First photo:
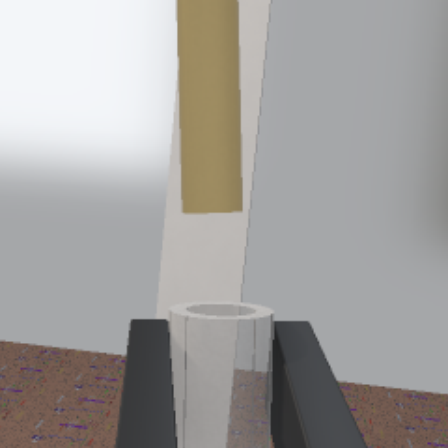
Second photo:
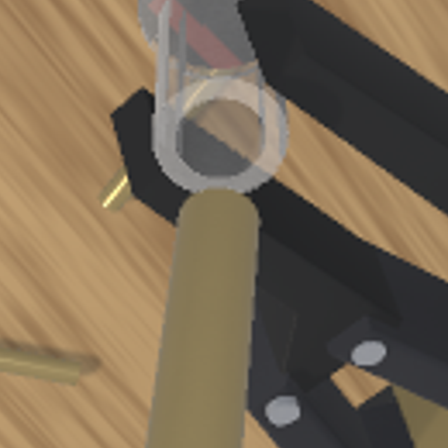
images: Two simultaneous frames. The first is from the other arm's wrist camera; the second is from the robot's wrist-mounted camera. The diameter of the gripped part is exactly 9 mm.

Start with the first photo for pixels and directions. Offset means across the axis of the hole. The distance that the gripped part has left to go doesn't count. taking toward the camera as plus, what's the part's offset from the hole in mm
+2 mm
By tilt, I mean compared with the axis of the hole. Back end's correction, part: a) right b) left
a
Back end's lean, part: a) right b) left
b
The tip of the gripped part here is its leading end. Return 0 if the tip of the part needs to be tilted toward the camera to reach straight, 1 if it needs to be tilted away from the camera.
1
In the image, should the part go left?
No
